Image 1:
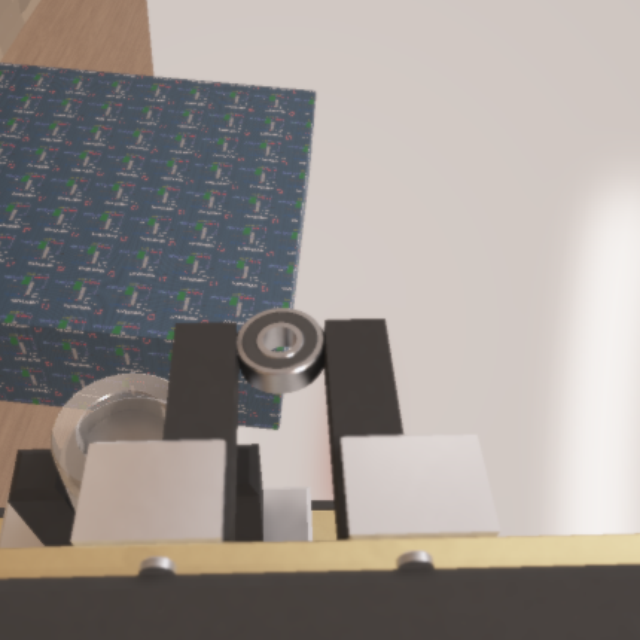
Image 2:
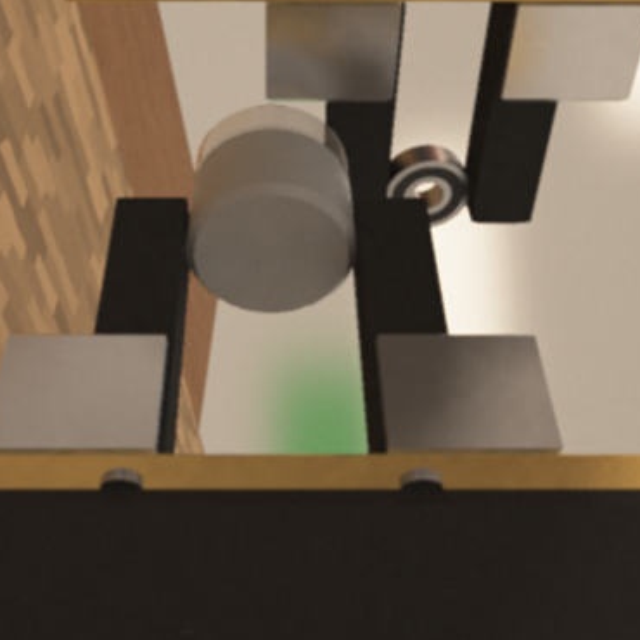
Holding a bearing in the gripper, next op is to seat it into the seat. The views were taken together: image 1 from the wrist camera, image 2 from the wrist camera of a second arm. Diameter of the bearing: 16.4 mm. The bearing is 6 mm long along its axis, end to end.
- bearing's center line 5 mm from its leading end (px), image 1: [279, 341]
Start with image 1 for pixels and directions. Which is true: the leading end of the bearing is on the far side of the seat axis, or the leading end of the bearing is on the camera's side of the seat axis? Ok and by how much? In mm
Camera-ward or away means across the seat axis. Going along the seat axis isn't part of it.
5.5 mm to the far side
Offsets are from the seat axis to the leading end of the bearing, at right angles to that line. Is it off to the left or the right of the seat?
right
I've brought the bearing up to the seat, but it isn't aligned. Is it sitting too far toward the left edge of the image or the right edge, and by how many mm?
The right edge, 30.9 mm
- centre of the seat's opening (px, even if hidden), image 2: [271, 168]
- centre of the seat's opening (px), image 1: [123, 427]
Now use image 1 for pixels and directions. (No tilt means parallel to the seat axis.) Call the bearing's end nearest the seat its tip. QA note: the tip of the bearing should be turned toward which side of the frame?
Left
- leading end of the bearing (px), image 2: [427, 196]
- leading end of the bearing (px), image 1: [282, 358]
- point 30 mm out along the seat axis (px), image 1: [90, 312]
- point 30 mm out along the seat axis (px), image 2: [271, 84]
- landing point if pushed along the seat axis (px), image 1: [282, 379]
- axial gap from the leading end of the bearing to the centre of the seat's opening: 6.0 mm
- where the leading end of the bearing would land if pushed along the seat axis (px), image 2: [432, 215]
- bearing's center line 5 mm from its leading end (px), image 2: [422, 180]
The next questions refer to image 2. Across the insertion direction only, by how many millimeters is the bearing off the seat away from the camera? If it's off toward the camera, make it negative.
+15.0 mm
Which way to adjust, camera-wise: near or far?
Near.
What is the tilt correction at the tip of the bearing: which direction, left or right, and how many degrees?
Left, 4°
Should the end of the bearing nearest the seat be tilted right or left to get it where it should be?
left
